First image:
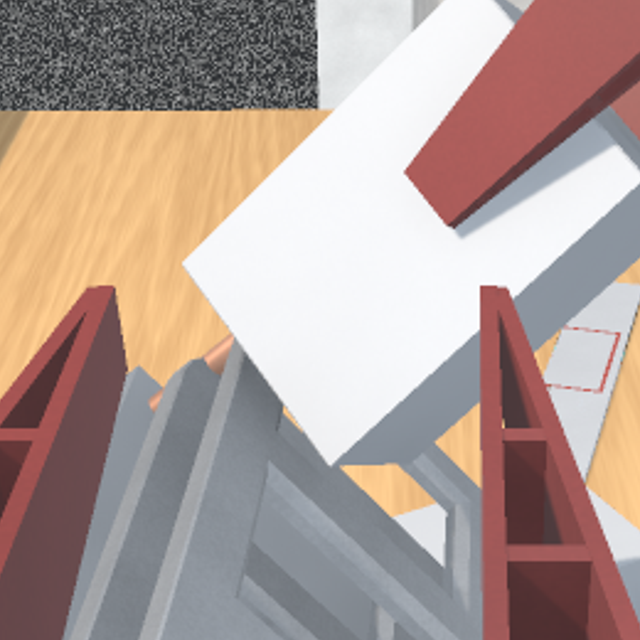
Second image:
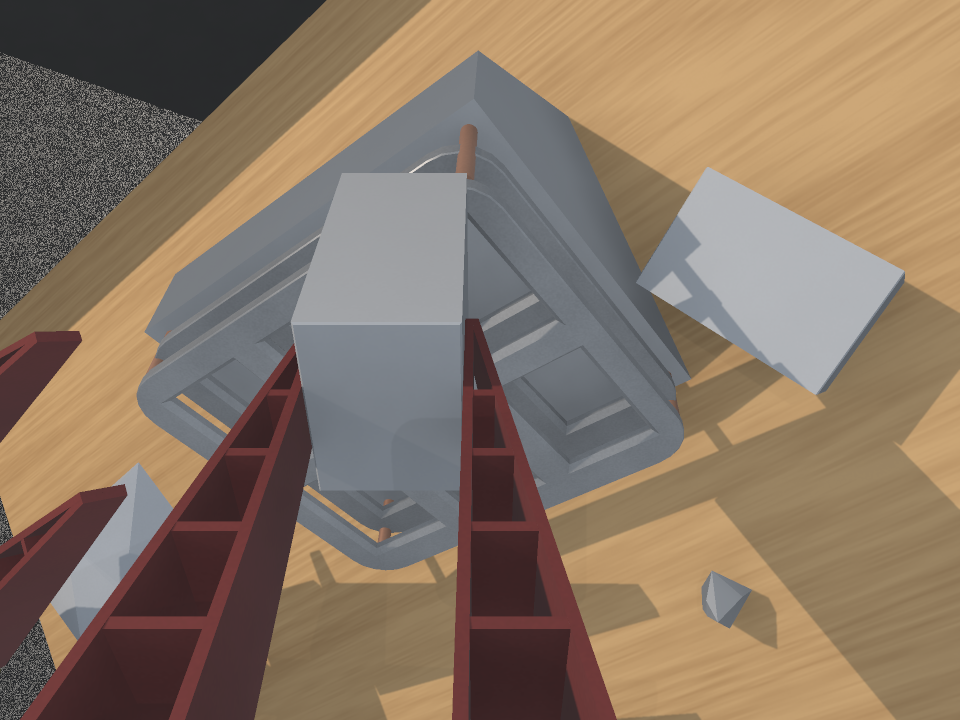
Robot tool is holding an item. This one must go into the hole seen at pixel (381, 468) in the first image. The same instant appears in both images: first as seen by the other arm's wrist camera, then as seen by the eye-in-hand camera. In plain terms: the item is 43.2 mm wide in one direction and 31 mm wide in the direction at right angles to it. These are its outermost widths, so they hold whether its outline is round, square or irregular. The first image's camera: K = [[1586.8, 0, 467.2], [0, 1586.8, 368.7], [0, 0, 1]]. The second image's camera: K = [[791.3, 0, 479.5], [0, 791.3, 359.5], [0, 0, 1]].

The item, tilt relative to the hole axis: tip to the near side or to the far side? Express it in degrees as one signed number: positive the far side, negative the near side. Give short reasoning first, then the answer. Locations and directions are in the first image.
Tip at (298, 368)
30 mm back along its center line: (422, 250)
If it were straight, that would be at (430, 264)
The difference has a component of 3.4 px to the far side
At about 1.83 px/mm, that's 3.4 / 1.83 = 1.9 mm
Its tail end leans asin(1.9 / 30) = 4° that way, so its tip points to the near side
Answer: -4
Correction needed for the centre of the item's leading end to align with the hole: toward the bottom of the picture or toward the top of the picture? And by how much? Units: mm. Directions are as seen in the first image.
Down, 22.6 mm
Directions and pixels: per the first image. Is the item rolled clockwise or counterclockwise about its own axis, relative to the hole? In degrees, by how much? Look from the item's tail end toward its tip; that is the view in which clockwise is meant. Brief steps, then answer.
Across its tip, its midline runs from (228, 273) to (370, 466)
Matched to the hole, that would run from (202, 285) to (388, 446)
So it's rolled about 37° clockwise
Answer: Clockwise, 37 deg
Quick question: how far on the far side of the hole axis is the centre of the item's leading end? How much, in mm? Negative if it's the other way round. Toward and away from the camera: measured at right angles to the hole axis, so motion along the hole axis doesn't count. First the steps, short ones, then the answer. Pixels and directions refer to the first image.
The first image: tip at (298, 368), hole at (381, 468)
The second image: tip at (409, 249), hole at (467, 300)
Let g be the gap along the axis, d the offset away from the first image's camera, and s the offset downward in the first image
s ≈ -22.6 mm
In the first image it looks -1.3 mm out along the axis: 0.92 g + 0.39 d + 0.02 s = -1.3
In the second image it looks -16.2 mm across the axis (right is positive): 0.94 d + 0.35 s = -16.2
Solving: g = 2.8 mm, d = -8.8 mm
Answer: -8.8
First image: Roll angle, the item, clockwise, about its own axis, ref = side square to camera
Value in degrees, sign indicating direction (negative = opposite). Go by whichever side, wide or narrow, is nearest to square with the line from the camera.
21
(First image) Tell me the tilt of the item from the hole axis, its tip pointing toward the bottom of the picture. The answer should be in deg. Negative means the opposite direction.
5
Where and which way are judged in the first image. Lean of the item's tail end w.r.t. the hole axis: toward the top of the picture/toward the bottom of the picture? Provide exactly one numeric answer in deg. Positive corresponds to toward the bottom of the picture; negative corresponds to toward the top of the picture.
-5
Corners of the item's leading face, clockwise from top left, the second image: (342, 172), (466, 172), (468, 317), (358, 317)
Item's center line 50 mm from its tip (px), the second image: (392, 362)
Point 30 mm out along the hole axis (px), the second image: (461, 373)
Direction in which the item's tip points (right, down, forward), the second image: [0.00, -0.60, 0.80]
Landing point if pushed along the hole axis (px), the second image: (410, 243)
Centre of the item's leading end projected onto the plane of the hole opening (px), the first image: (286, 377)
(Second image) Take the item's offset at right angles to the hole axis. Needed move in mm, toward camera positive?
-17.0 mm
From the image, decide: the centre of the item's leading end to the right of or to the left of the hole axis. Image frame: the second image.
Left
